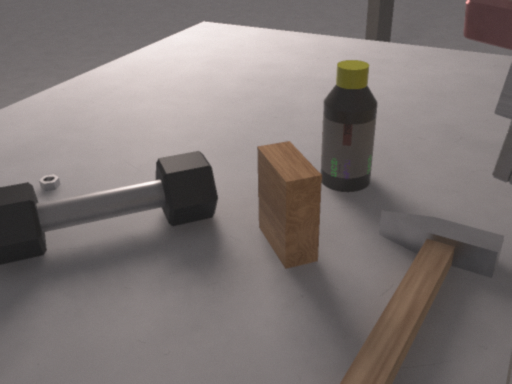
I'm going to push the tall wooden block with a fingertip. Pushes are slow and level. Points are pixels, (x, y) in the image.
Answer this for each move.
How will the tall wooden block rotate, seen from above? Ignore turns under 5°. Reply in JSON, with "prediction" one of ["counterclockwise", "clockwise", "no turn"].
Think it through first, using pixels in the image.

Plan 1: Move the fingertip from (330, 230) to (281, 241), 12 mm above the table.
Center of mass: (287, 203)
Looking along the push, its line passes 11 mm left of the center of mass.
Pushing on the left turns it clockwise.
Answer: {"prediction": "clockwise"}
